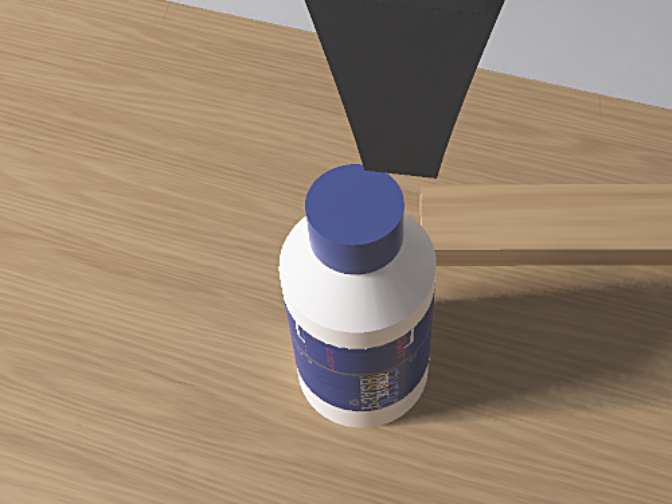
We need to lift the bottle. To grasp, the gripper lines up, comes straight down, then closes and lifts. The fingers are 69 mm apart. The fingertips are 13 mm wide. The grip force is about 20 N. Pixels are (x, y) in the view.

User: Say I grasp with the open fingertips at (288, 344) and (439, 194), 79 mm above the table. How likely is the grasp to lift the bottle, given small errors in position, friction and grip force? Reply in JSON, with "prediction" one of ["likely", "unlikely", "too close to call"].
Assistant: {"prediction": "likely"}
